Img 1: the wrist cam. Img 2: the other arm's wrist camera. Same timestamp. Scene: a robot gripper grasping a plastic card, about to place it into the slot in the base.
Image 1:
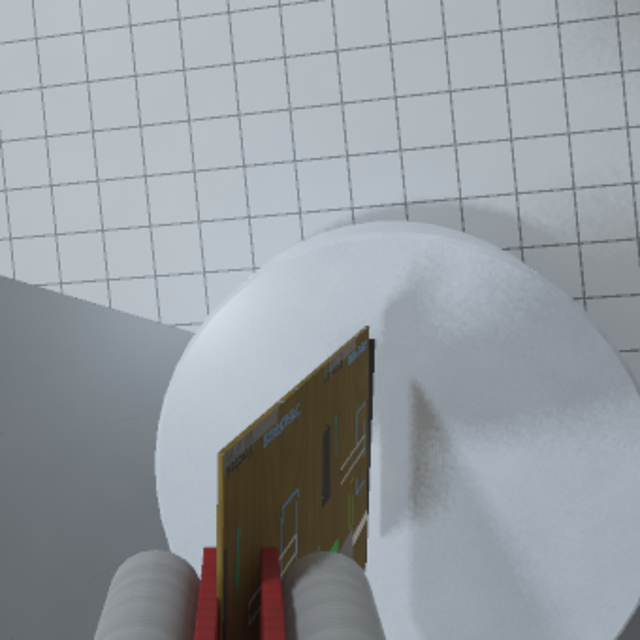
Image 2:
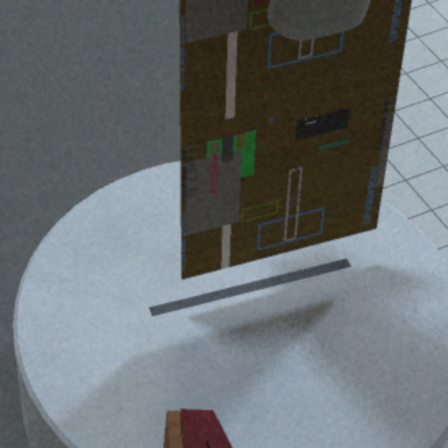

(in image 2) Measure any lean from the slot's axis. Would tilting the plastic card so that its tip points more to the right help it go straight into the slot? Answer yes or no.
no
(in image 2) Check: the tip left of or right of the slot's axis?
Right
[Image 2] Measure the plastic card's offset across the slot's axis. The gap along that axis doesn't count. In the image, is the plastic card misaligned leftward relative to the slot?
No
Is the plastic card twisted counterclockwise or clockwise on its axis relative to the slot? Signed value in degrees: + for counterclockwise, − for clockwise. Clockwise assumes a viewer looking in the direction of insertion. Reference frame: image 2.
2
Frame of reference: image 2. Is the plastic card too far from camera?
Yes
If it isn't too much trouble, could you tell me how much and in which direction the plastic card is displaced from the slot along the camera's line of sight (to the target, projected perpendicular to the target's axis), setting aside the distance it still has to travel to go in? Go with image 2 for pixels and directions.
2.8 mm away from the camera
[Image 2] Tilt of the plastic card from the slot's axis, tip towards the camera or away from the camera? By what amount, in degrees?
Towards, 9°
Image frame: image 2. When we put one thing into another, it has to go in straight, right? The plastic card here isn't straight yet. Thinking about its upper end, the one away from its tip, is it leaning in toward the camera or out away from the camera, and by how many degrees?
Out away from the camera, 9 degrees.
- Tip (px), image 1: [366, 446]
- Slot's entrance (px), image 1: [364, 455]
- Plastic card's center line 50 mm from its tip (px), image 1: [302, 543]
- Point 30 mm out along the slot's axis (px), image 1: [360, 509]
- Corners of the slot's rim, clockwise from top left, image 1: [361, 337], [375, 338], [366, 572], [352, 570]
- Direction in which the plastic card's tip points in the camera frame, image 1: [0.35, -0.01, 0.93]
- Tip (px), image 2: [280, 253]
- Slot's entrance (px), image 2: [251, 287]
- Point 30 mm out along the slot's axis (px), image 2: [264, 208]
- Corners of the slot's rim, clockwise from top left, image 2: [148, 307], [346, 258], [351, 266], [152, 316]
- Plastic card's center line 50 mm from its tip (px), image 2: [293, 78]
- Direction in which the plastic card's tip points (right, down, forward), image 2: [0.08, 0.70, 0.71]
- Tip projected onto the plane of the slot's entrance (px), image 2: [274, 282]
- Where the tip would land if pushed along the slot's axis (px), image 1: [367, 428]
